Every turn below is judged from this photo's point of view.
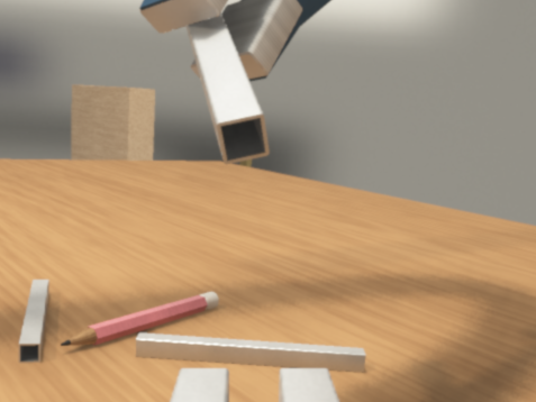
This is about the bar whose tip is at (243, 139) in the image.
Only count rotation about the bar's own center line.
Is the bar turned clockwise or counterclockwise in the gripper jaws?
clockwise
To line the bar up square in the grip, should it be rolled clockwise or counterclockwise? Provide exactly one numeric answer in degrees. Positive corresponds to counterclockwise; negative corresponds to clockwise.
29
